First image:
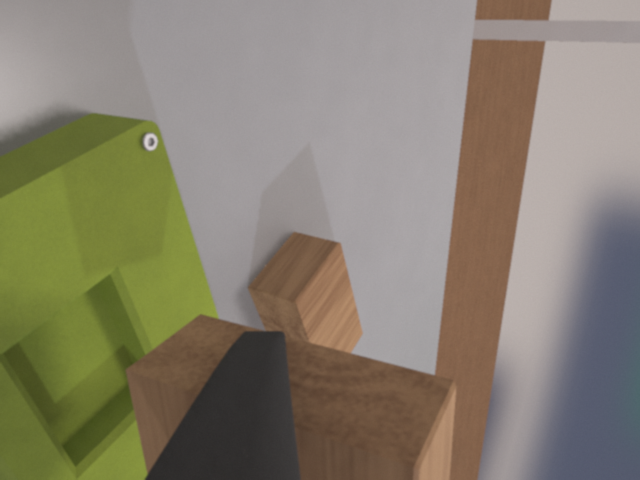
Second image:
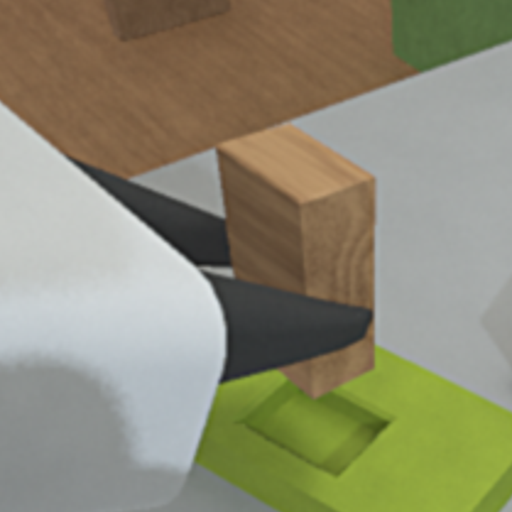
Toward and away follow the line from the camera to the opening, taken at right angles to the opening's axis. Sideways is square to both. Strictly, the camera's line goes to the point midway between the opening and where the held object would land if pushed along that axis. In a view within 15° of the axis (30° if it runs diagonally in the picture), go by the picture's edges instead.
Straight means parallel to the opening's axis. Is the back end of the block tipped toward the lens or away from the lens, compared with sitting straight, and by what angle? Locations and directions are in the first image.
Away from the lens, 2.4°
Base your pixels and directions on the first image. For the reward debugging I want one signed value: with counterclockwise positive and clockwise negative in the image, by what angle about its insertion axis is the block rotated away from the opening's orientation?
-12.4°
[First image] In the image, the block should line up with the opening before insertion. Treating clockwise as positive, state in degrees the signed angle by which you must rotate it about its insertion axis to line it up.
-12.4°
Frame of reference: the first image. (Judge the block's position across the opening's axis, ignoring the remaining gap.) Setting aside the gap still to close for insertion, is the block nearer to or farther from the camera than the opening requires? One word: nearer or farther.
farther
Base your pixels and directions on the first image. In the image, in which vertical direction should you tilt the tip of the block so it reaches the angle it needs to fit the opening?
Up
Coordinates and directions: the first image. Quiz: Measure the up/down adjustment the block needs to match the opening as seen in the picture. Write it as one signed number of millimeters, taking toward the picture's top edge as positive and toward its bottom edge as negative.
-2 mm
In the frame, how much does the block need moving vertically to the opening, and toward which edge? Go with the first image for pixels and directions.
2 mm, toward the bottom edge
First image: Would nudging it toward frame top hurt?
Yes
